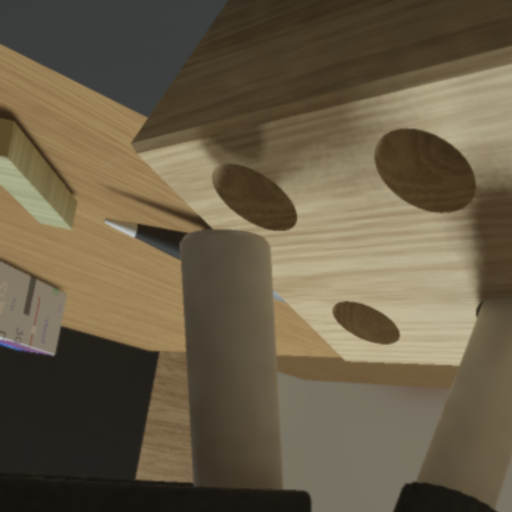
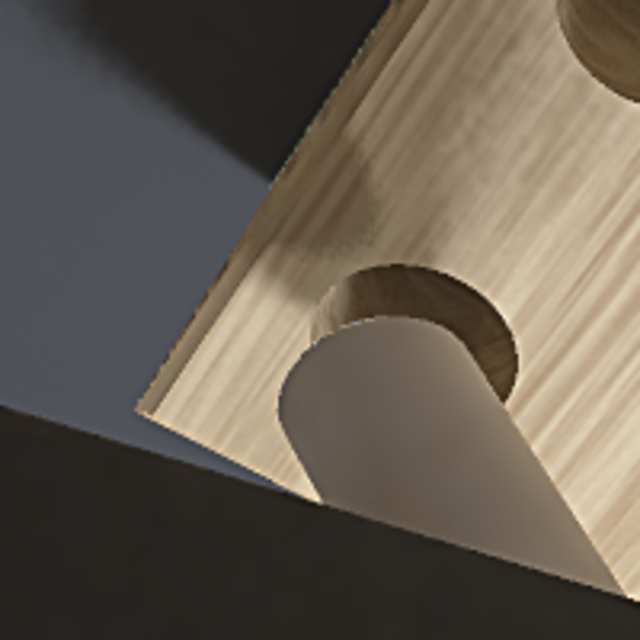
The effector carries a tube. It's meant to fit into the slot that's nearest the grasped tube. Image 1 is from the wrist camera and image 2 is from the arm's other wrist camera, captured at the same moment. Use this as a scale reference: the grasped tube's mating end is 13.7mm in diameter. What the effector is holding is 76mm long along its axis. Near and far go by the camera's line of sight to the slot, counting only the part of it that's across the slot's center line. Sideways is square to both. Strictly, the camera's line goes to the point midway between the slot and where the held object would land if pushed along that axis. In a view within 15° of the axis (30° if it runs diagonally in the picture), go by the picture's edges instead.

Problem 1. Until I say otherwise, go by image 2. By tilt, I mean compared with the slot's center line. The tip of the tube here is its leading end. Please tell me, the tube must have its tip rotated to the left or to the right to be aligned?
To the right.
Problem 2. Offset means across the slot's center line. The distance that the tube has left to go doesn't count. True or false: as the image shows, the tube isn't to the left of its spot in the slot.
False
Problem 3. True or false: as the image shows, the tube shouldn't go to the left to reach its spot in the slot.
True
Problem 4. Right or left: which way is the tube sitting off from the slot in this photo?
left
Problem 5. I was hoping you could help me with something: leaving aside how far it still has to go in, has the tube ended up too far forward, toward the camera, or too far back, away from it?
forward
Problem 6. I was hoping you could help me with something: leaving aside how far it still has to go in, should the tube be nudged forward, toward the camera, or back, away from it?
back
